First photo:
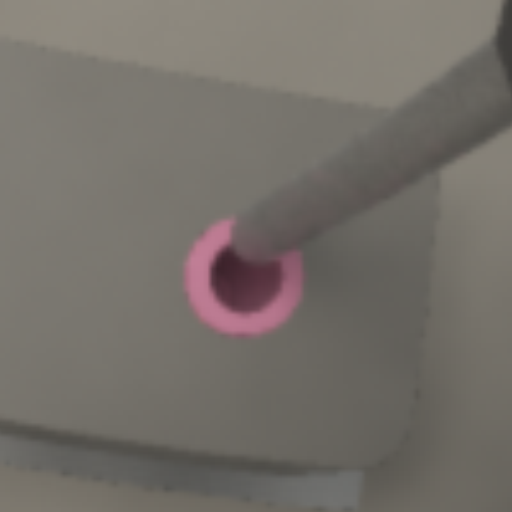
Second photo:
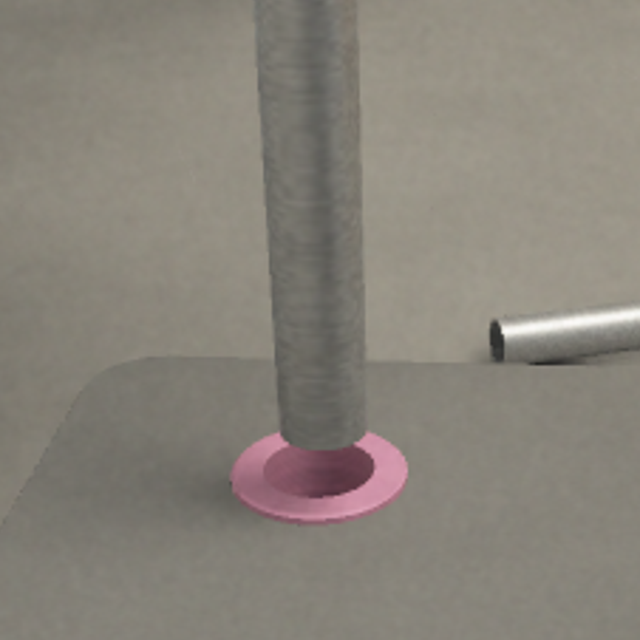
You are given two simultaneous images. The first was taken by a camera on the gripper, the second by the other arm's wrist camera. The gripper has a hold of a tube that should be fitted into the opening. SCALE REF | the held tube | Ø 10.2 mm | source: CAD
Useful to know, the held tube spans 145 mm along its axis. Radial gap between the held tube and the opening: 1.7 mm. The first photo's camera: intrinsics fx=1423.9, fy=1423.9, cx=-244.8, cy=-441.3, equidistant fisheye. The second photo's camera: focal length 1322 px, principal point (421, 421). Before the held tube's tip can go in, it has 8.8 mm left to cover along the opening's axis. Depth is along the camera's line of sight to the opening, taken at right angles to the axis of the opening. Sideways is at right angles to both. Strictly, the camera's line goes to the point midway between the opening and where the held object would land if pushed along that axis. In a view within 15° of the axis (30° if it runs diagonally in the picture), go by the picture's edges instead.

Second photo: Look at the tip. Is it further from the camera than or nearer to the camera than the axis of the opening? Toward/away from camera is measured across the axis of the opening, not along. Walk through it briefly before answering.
The second photo: tip at (323, 428), opening at (319, 467)
The first photo: tip at (258, 234), opening at (246, 276)
Let g be the gap along the axis, d the offset away from the second photo's camera, and s the offset to the right in the second photo
s ≈ 0.7 mm
In the second photo it looks 4.5 mm out along the axis: 0.85 g + 0.52 d = 4.5
In the first photo it looks -5.5 mm across the axis (down is positive): 0.9 d - 0.44 s = -5.5
Solving: g = 8.8 mm, d = -5.8 mm
Final answer: nearer

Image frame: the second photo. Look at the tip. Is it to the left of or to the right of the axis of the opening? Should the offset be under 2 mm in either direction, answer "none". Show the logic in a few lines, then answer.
Tip at (323, 428), opening at (319, 467)
Gap along the axis ≈ 8.8 mm
Pushed straight in, it lands at (326, 492)
Its miss has a component of 6.1 px to the right
Scale that way ≈ 8.36 px/mm
Offset = 6.1 / 8.36 = 0.7 mm
Final answer: none

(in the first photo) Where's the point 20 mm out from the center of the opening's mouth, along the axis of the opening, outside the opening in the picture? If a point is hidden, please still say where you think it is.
(285, 256)

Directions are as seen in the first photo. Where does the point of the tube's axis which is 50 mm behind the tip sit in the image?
(373, 166)

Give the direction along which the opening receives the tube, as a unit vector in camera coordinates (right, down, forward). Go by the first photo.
[0.00, 0.60, 0.80]

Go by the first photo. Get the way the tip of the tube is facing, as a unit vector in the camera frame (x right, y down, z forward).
[0.00, 0.60, 0.80]

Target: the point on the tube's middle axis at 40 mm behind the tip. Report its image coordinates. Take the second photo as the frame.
(309, 80)

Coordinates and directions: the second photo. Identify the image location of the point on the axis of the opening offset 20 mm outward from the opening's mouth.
(312, 318)

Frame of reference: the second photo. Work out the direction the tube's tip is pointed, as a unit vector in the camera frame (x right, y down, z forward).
[0.00, 0.87, 0.49]

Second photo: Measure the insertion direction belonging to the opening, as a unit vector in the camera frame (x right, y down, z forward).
[0.00, 0.87, 0.49]

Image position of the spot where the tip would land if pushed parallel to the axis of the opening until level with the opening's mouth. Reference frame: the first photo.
(242, 244)

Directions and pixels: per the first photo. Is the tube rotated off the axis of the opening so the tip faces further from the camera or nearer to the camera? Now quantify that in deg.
0°
